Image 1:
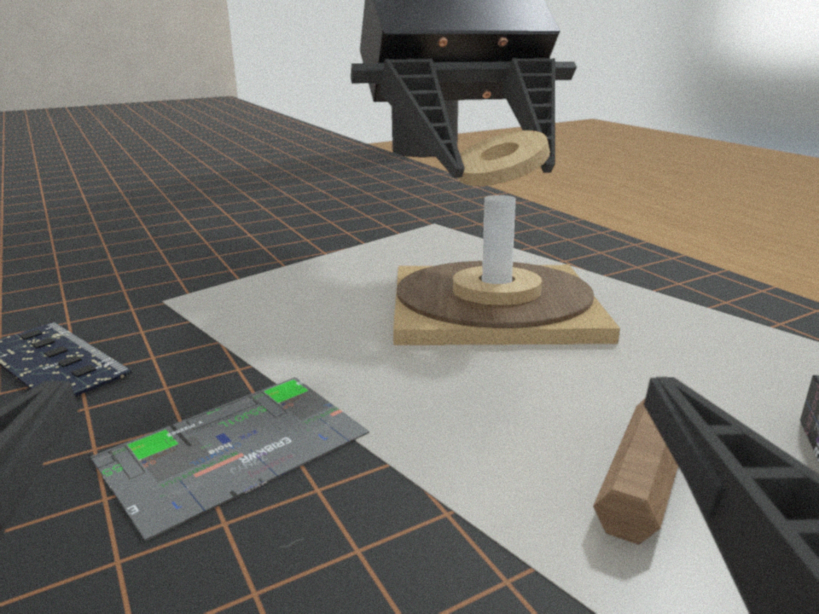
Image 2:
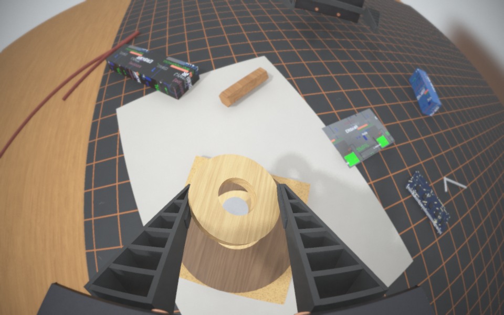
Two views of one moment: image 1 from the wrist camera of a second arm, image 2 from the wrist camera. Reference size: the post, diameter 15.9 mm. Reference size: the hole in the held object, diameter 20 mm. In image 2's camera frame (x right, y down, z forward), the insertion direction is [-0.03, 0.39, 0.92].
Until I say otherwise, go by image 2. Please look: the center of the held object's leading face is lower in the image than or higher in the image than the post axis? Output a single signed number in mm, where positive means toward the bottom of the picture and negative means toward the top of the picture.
-2
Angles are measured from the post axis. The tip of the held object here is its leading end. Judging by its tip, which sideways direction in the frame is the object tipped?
Left
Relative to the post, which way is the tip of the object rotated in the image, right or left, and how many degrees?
Left, 20 degrees
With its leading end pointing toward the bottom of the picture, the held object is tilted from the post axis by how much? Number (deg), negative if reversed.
7
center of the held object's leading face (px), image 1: (502, 164)
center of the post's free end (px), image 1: (499, 198)
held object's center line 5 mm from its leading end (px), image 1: (500, 155)
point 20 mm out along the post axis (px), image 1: (501, 158)
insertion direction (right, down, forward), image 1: [0.01, 0.94, 0.34]
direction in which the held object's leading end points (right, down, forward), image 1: [0.31, 0.80, 0.51]
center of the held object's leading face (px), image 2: (233, 200)
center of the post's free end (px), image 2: (234, 209)
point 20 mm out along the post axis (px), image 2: (233, 203)
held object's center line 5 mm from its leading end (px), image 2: (236, 197)
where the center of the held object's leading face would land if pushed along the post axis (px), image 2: (234, 206)
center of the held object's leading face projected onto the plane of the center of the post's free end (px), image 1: (501, 198)
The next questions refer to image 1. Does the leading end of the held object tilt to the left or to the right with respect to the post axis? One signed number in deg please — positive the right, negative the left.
16
